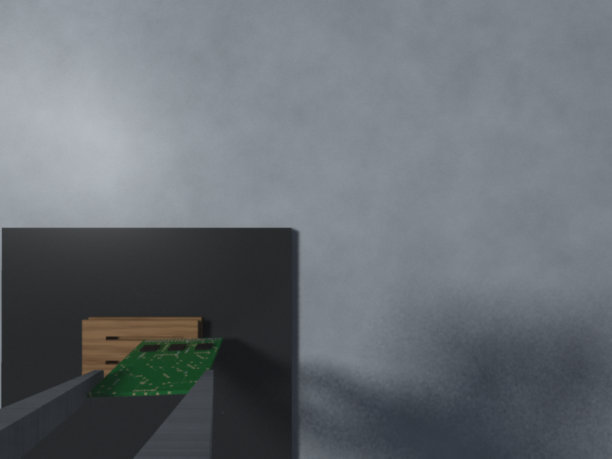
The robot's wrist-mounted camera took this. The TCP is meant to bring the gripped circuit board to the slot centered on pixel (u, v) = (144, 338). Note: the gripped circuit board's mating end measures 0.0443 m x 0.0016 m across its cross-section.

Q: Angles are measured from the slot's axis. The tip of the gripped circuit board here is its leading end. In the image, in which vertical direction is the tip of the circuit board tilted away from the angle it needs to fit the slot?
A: Up
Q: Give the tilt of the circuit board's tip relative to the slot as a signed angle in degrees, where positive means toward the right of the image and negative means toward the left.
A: -5°
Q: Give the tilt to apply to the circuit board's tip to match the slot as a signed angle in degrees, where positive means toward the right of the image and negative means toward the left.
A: +5°
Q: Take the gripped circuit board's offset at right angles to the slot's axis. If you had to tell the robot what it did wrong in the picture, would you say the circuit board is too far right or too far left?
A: I'd say it's too far right.
